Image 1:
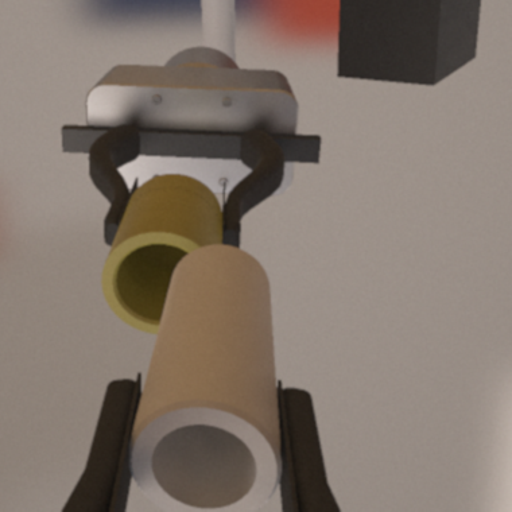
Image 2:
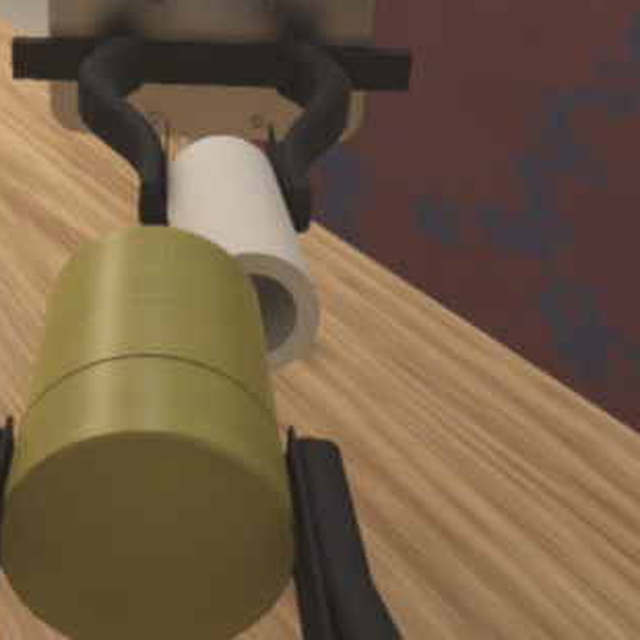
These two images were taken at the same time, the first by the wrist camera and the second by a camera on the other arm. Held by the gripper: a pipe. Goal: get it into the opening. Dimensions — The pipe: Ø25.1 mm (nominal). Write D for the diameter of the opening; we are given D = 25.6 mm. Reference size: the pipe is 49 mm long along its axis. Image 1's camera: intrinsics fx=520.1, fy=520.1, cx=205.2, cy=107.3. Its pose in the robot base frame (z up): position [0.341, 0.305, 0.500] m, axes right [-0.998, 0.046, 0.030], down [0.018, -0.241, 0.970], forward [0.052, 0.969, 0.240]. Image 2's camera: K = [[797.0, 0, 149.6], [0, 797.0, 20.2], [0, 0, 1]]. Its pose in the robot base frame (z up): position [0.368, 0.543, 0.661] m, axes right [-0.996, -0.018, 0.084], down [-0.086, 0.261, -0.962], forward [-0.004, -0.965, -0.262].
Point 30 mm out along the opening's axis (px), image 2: (156, 215)
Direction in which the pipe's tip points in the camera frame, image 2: [0.02, 0.27, -0.96]
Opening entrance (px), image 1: (160, 285)
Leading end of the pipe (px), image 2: (248, 316)
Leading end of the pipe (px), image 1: (220, 289)

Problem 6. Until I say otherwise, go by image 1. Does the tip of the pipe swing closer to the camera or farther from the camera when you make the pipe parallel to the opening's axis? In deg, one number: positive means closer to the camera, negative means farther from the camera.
2.1

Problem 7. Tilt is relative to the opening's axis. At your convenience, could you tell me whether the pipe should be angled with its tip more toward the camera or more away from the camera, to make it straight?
Toward
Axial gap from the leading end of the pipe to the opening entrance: 11.7 mm

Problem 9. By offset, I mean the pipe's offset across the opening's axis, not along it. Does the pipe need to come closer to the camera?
No.

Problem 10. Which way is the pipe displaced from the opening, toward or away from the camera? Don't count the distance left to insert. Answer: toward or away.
toward
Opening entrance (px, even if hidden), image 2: (153, 318)
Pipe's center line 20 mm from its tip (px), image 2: (234, 252)
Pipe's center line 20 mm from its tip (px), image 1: (215, 343)

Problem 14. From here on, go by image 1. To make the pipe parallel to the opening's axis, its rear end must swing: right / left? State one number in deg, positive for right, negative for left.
2.4

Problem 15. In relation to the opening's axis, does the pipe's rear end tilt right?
No
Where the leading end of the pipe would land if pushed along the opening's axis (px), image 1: (220, 262)
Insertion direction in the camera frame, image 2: [-0.02, 0.31, -0.95]
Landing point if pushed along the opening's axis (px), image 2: (255, 364)
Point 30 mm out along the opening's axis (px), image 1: (143, 367)
